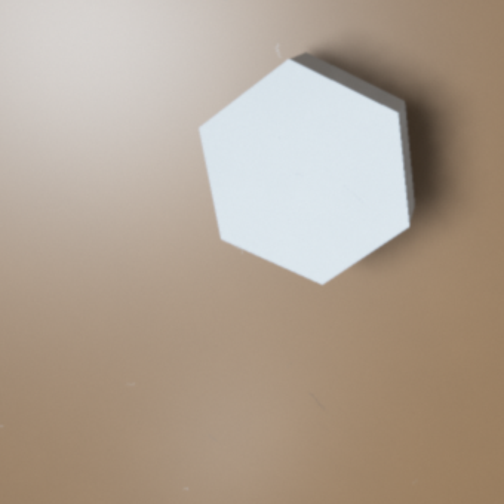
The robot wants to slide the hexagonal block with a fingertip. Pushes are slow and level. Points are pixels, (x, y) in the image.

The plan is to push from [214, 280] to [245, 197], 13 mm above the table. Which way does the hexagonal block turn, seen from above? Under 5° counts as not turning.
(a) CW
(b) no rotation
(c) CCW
a
